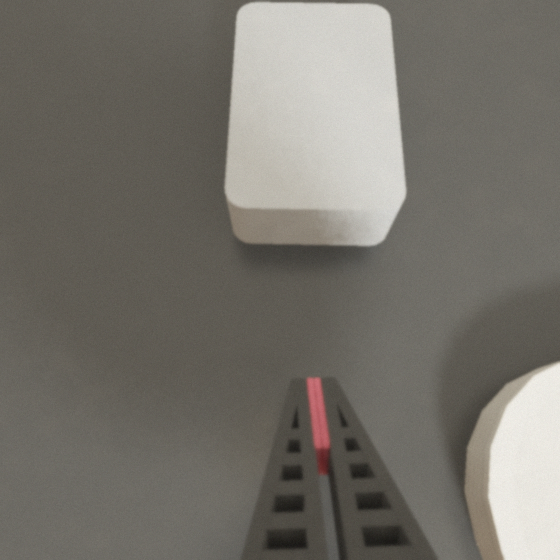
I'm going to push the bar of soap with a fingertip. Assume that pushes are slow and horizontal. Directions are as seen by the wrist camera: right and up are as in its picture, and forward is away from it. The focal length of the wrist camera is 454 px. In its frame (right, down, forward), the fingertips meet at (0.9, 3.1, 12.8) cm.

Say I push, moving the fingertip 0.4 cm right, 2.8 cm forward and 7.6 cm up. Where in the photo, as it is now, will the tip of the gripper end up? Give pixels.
(317, 149)

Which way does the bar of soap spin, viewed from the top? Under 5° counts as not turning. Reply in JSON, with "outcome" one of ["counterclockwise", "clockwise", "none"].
{"outcome": "none"}

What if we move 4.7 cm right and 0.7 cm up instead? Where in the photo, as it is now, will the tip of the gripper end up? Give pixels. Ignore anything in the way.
(477, 367)

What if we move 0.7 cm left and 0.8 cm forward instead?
(288, 384)
